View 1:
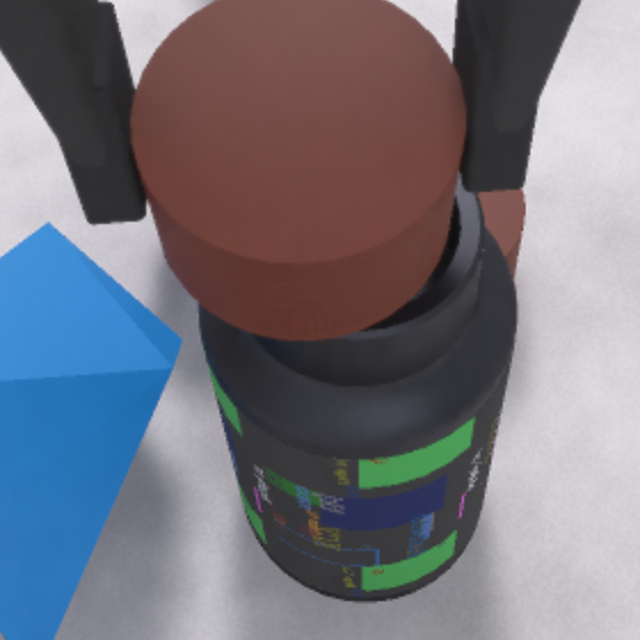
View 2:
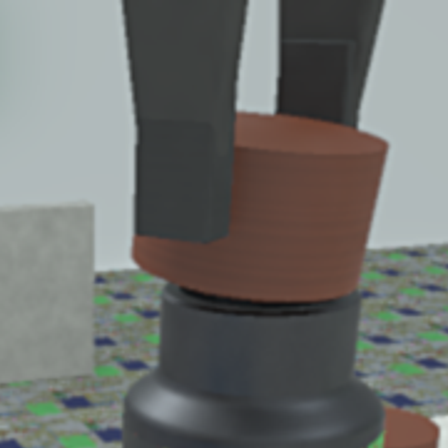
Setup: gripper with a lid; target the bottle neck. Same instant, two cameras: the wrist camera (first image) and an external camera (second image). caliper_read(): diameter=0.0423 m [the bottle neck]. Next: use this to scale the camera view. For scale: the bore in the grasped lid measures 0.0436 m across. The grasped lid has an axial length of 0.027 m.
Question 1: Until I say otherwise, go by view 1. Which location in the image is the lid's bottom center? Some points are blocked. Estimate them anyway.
(302, 201)
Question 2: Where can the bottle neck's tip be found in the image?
(353, 219)
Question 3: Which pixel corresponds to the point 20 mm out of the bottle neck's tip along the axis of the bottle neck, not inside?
(351, 144)
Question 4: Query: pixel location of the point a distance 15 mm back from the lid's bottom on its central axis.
(299, 153)
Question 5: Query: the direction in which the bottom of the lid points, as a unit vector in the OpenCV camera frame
[0.07, 0.56, 0.83]
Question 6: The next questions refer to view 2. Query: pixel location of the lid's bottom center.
(243, 267)
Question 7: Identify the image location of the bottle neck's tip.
(260, 288)
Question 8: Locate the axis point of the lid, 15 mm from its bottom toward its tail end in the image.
(256, 192)
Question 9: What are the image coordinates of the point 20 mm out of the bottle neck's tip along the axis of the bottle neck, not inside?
(267, 189)
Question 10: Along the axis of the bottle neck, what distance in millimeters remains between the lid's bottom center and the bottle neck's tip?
5.7 mm
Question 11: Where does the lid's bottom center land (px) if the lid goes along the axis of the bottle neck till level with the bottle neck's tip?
(241, 295)
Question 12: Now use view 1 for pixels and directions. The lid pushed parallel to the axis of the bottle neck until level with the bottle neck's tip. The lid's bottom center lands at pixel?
(304, 221)
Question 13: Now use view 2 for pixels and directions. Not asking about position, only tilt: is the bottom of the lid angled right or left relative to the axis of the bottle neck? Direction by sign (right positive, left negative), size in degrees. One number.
-5.9
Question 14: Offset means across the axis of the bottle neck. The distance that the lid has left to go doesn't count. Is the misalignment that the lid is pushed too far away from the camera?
No
